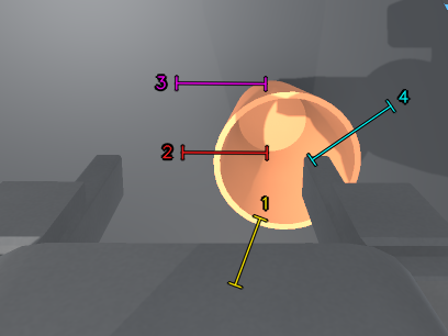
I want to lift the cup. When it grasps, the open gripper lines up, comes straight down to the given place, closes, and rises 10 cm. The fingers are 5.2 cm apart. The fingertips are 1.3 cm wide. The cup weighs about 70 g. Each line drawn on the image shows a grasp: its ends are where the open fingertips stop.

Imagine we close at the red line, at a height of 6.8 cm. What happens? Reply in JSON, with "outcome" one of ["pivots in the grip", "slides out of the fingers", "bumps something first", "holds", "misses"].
{"outcome": "holds"}
